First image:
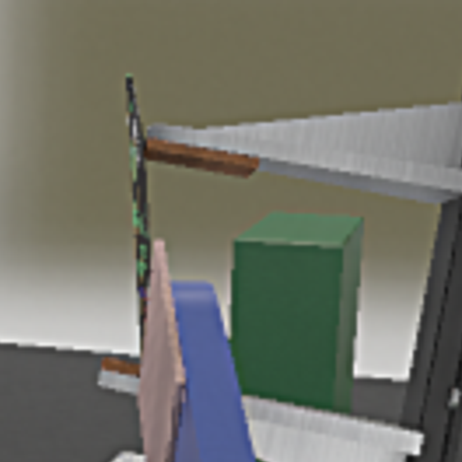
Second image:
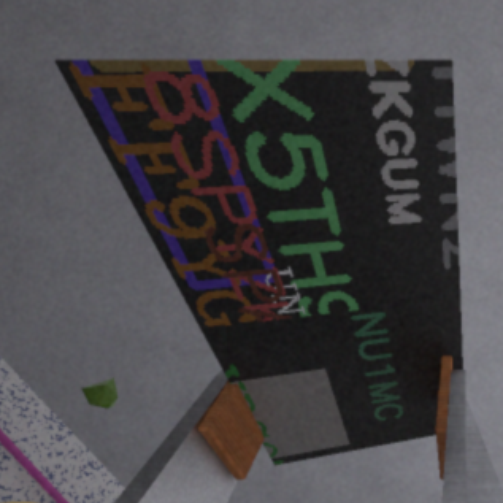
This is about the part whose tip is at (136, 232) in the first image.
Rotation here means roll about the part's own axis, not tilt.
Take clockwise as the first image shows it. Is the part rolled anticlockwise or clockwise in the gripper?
anticlockwise
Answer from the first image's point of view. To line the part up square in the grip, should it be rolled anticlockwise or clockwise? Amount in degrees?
clockwise, 14°
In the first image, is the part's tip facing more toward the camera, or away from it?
toward
